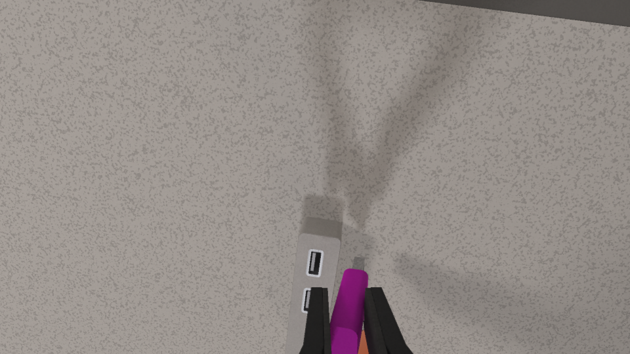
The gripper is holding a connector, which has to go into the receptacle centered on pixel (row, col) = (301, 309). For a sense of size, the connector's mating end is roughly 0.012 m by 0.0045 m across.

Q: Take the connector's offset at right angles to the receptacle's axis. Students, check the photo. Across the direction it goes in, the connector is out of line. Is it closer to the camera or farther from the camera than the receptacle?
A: Closer

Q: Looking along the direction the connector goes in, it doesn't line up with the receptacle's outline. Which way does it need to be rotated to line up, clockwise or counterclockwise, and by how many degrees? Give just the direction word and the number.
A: clockwise 7

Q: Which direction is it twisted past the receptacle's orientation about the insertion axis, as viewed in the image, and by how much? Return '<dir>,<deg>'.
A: counterclockwise,7

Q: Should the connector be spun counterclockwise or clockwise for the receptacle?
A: Clockwise

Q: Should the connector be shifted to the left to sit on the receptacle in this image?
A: Yes

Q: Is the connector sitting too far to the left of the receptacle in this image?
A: No

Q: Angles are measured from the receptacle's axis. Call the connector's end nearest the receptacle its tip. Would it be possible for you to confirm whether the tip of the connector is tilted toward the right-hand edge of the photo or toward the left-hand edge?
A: It is tilted toward the right-hand edge.

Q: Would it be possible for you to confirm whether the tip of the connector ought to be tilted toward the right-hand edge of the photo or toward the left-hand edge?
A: It ought to be tilted toward the left-hand edge.

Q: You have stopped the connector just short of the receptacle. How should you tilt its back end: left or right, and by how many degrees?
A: Right, 8°

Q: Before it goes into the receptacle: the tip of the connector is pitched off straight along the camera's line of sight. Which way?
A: Toward the lens

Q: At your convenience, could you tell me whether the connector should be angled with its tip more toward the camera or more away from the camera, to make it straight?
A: Away
